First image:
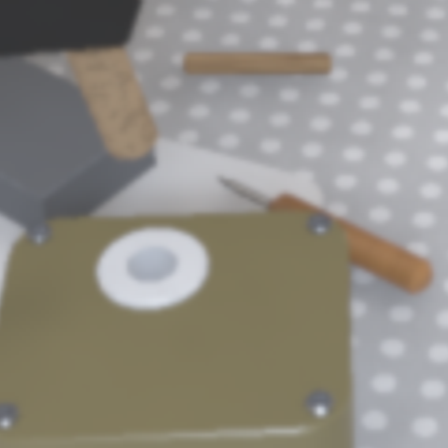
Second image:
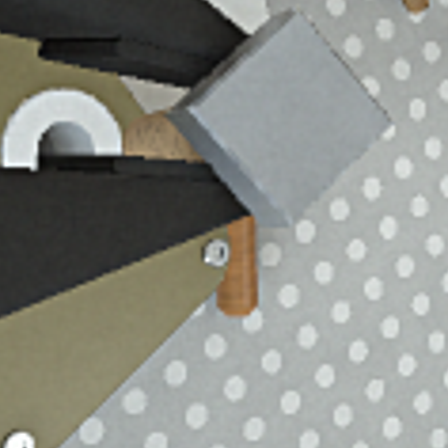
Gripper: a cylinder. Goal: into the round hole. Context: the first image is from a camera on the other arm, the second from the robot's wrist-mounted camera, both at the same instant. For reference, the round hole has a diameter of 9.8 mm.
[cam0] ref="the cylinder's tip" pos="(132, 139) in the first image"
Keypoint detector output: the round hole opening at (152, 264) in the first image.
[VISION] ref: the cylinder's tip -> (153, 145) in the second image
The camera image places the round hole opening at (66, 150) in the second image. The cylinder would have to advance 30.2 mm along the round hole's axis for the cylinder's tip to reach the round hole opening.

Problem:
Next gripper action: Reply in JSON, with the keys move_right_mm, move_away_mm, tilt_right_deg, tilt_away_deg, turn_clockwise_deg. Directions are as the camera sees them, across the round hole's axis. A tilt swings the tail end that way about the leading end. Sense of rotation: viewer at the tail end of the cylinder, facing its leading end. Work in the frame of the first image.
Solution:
{"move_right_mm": -0.2, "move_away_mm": 0.0, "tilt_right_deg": 10, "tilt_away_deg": 6, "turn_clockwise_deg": 0}
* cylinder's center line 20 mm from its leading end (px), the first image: (97, 57)
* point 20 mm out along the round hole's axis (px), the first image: (138, 183)
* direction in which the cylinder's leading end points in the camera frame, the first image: [0.13, 0.61, 0.78]
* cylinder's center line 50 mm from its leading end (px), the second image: (281, 118)
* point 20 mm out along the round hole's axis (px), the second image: (121, 147)
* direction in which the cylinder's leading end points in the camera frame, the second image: [-0.47, 0.06, 0.88]
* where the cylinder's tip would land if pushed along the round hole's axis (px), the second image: (67, 151)
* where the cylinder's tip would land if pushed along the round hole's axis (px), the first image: (153, 264)
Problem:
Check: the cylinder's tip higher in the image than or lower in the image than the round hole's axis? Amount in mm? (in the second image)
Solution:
0 mm
